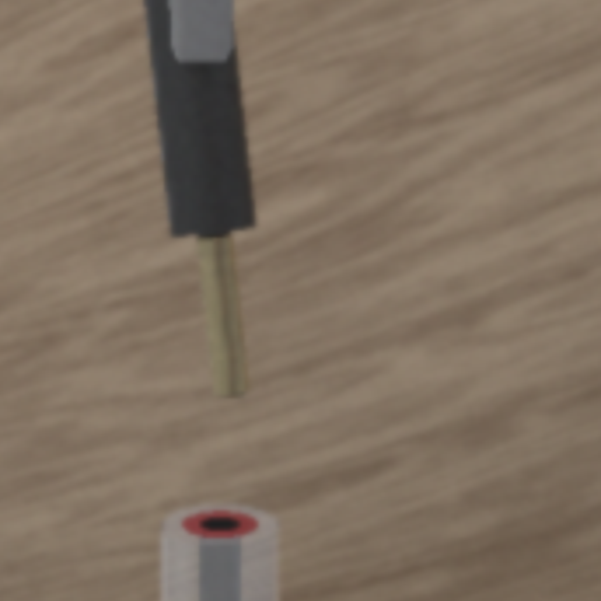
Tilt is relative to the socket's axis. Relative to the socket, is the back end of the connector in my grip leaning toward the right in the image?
No
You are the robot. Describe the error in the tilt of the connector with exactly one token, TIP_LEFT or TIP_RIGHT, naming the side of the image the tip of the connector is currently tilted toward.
TIP_RIGHT
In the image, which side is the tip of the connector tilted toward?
Right
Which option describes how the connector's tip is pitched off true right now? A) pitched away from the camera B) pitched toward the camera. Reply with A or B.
B
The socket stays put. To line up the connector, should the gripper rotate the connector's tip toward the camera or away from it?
Rotate the tip 6.3° away from the camera.
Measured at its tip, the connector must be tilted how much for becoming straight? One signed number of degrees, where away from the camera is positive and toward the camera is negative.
+6.3°
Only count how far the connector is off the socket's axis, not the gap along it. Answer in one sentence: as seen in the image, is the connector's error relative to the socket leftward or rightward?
Its error is rightward.
